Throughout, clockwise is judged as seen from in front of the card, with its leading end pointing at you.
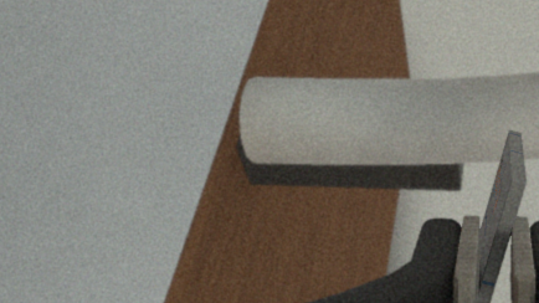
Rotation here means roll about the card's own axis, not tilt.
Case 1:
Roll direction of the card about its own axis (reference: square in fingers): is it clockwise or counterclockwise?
counterclockwise
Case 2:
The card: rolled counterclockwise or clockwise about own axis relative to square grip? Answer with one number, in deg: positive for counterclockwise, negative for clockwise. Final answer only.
15
